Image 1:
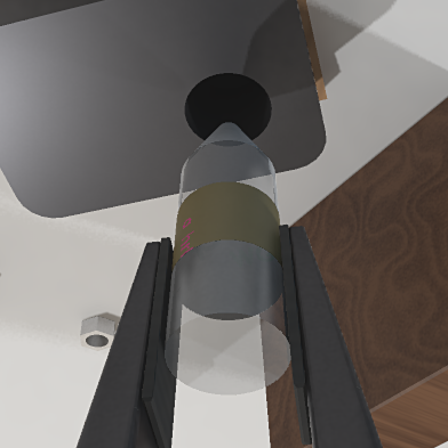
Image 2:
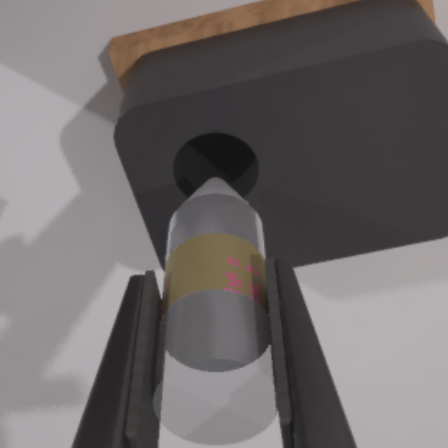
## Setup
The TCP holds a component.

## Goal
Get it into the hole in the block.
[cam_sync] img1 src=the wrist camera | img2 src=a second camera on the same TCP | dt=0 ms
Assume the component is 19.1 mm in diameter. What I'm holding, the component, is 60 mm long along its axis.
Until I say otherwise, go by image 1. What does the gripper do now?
It's lined up and straight, so push it straight in.

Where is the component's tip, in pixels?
(228,131)

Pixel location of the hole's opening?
(228,110)

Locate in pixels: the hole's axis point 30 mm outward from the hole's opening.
(228,193)

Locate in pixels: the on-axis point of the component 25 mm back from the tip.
(228,204)

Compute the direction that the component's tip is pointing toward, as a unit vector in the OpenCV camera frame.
[0.00, -0.55, 0.83]

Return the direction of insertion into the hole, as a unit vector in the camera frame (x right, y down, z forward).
[0.00, -0.55, 0.83]

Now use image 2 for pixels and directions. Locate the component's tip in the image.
(215,186)

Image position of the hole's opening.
(215,170)

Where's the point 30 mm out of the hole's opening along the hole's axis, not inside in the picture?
(215,250)

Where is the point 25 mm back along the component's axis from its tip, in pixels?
(215,256)

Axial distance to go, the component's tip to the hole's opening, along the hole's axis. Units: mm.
7.7 mm

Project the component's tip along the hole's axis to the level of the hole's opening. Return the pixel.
(215,168)

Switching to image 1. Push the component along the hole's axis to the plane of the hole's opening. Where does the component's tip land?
(228,112)

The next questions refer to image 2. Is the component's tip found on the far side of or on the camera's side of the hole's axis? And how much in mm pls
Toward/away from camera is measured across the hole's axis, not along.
0.5 mm to the camera's side
